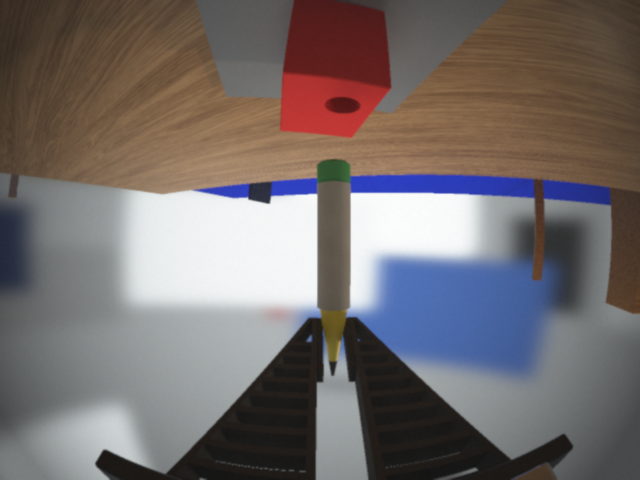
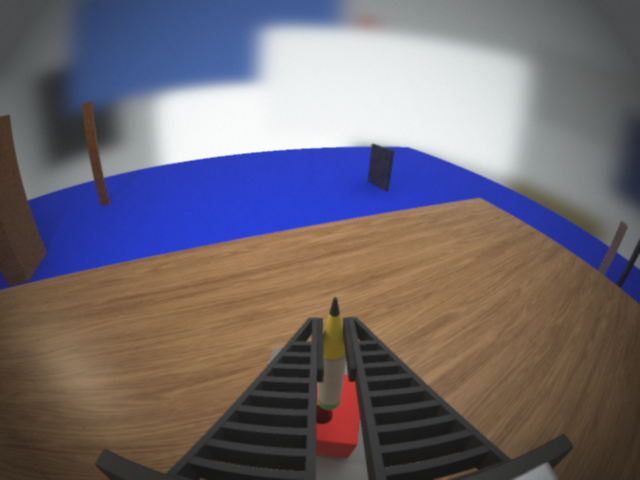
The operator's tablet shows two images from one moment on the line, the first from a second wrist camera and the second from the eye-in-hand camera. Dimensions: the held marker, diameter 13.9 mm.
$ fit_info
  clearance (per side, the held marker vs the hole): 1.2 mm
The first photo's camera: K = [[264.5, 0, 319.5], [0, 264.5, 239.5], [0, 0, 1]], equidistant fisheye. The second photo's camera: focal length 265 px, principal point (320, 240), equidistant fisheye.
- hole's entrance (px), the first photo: (342, 105)
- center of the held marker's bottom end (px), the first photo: (333, 163)
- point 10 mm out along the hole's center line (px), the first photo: (341, 125)
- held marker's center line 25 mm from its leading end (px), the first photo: (333, 222)
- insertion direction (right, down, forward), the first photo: [0.05, -1.00, -0.01]
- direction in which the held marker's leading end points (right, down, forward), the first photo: [0.00, -1.00, -0.01]
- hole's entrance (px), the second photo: (321, 414)
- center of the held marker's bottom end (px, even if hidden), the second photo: (329, 401)
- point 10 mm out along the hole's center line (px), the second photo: (322, 409)
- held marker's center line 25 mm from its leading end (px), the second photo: (330, 383)
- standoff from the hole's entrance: 29 mm
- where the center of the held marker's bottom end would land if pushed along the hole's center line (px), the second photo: (326, 416)
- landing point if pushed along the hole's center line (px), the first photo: (335, 103)

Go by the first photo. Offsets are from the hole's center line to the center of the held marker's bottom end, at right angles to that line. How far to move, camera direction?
2 mm away from the camera.

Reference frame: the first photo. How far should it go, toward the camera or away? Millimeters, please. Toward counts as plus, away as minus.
-2 mm

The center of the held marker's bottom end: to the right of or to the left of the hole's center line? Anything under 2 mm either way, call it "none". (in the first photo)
left

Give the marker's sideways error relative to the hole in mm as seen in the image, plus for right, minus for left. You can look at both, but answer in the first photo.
-3 mm

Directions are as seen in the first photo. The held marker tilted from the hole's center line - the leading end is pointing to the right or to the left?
left

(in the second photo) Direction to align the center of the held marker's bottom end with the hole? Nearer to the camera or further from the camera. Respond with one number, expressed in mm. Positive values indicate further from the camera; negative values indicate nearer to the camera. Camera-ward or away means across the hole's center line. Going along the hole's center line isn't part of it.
1

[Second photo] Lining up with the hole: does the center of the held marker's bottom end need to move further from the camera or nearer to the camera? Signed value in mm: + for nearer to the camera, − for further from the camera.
-1
